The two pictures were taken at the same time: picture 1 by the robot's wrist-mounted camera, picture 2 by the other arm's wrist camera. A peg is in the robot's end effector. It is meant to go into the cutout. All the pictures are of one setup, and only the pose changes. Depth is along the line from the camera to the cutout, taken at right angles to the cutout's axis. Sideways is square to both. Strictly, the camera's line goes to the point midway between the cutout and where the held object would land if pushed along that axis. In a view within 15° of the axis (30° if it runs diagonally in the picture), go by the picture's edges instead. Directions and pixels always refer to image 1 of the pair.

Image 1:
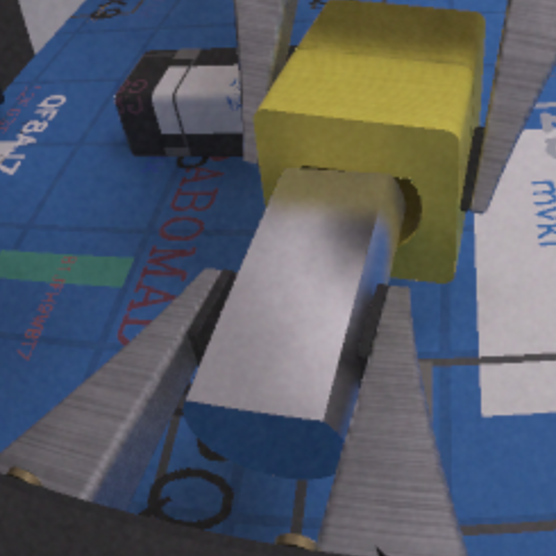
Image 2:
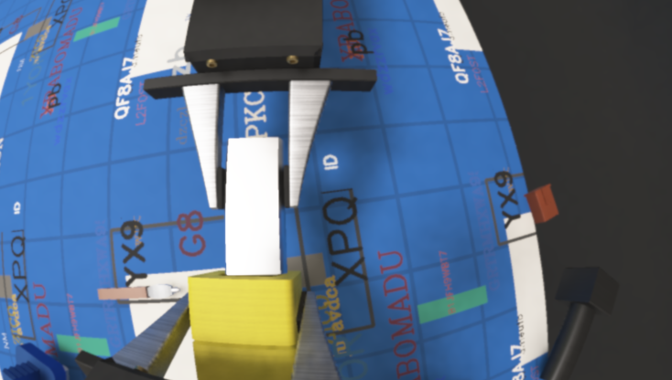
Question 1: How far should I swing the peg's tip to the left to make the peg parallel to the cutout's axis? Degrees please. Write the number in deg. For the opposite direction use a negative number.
-1
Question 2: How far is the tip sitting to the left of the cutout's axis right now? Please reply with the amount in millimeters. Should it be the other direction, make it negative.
+3.3
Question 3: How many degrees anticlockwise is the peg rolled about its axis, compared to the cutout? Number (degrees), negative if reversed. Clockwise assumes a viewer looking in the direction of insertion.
+4
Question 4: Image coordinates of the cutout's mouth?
x=357, y=203
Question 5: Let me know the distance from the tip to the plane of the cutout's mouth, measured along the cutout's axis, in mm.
0.6

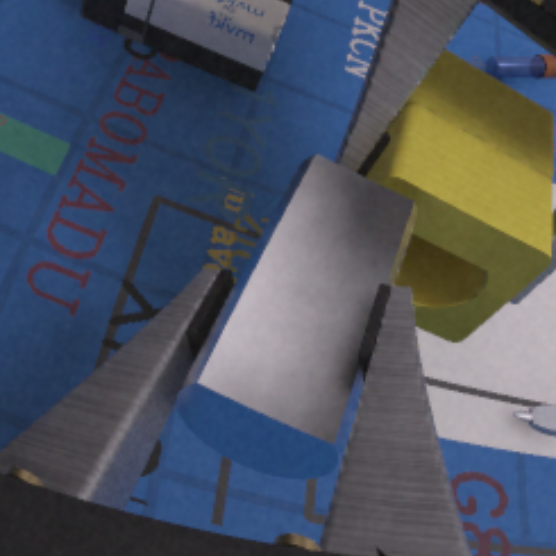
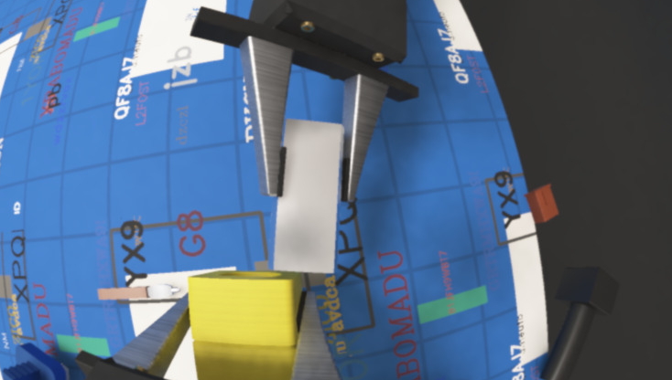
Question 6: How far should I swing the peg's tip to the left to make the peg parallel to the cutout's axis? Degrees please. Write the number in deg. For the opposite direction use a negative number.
+4
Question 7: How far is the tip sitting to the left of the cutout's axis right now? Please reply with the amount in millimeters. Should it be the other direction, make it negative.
+18.4
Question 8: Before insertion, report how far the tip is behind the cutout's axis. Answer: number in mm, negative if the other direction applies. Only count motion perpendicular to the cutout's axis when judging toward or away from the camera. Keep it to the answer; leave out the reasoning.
-18.0
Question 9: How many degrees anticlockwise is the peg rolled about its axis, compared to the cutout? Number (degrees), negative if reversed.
+8
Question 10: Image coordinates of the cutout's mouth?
x=427, y=269
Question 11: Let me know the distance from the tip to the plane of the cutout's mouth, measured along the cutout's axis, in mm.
2.7

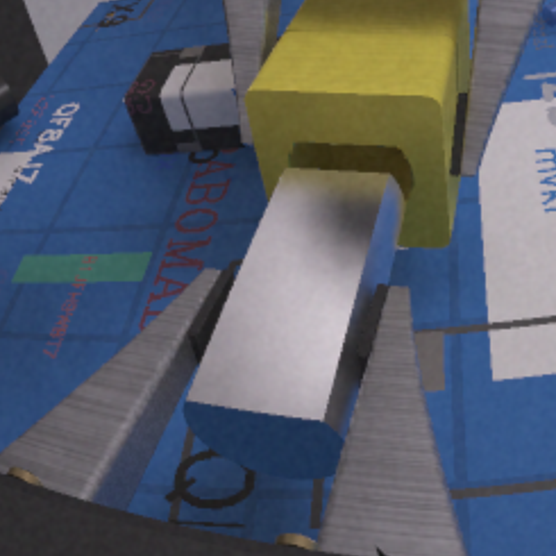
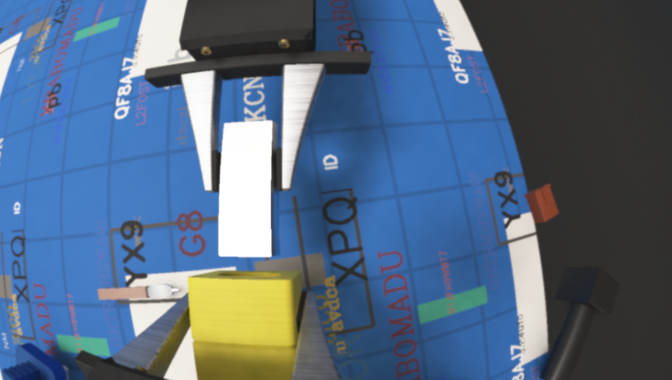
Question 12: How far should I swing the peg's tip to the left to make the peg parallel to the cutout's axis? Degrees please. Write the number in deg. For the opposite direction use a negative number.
0
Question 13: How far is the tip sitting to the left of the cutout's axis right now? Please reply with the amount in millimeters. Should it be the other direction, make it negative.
0.0
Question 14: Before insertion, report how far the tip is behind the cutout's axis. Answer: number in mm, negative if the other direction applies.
0.0
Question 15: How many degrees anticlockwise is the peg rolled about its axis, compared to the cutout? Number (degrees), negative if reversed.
0
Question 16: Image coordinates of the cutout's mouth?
x=350, y=174
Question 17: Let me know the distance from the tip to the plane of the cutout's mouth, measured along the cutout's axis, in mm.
8.1

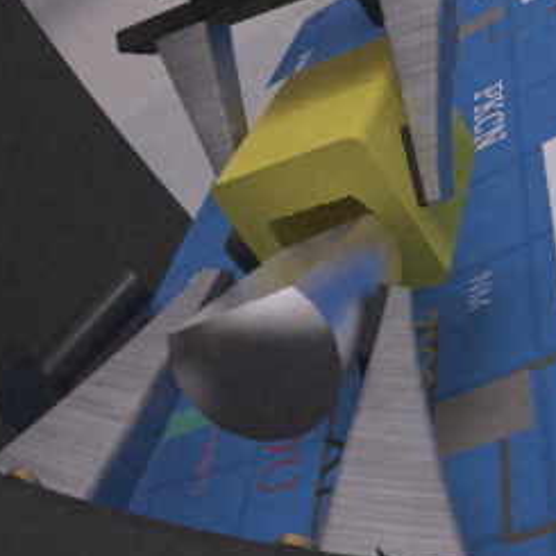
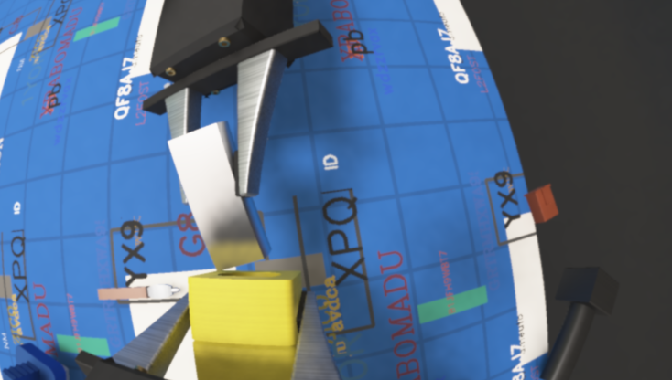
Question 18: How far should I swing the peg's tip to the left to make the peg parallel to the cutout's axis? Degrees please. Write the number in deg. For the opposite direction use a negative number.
+8
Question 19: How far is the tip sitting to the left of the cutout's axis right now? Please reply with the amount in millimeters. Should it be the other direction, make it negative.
-4.7
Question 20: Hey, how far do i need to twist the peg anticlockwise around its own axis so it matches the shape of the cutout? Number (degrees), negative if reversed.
-1
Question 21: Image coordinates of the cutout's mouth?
x=327, y=236
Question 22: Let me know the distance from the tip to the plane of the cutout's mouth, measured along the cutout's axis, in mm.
7.0

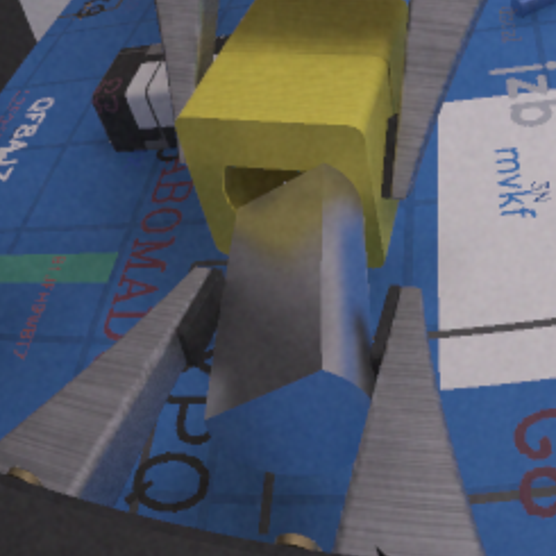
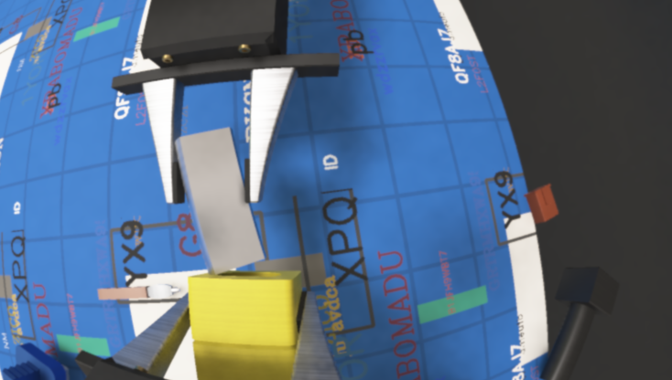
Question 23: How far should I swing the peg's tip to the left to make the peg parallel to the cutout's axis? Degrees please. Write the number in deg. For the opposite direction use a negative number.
-9
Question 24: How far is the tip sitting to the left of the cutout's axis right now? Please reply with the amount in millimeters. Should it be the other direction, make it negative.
-4.7
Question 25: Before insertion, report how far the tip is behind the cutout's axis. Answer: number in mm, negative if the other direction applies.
-2.4
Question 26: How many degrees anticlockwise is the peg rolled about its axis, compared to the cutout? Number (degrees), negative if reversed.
+25
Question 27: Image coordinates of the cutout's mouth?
x=281, y=197
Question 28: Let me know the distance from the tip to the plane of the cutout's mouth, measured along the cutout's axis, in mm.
4.1

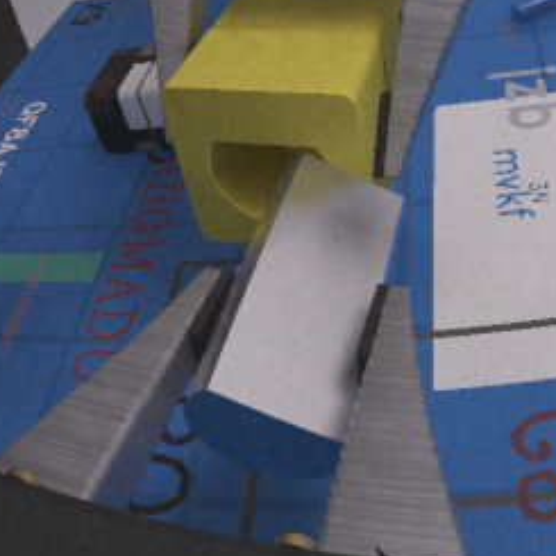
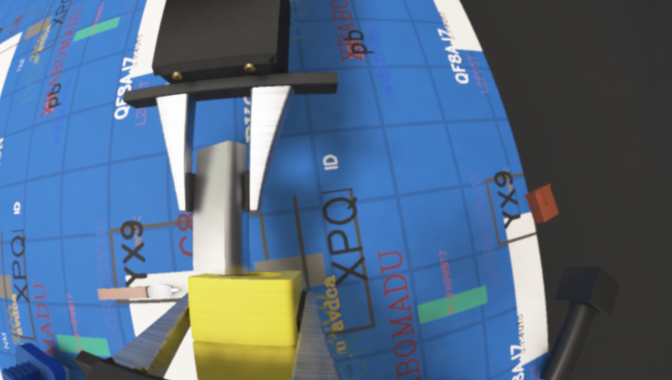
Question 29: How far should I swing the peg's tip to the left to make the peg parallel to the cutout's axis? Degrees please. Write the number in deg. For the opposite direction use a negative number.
0
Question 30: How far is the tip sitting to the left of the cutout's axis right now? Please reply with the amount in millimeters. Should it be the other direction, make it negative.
-15.4
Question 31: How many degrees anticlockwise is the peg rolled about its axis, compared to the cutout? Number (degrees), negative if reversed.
-28
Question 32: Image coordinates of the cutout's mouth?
x=269, y=175
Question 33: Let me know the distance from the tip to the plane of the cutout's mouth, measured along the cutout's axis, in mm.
0.1
